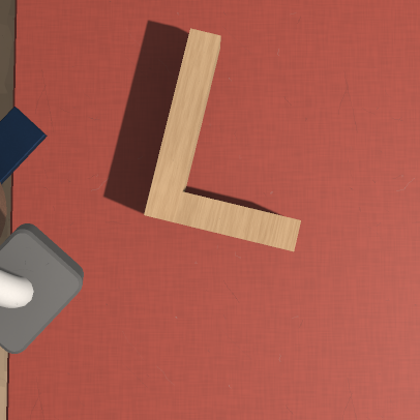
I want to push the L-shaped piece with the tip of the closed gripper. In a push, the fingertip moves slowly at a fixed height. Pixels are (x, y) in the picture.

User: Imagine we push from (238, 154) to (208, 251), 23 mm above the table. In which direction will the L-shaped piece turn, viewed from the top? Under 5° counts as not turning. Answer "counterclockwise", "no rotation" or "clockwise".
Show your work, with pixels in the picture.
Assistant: In the picture, it goes mostly down.
The center of mass is at (204, 164).
The push's line passes right of the center of mass.
Pushing down, right of the center of mass, turns it clockwise.
Answer: clockwise
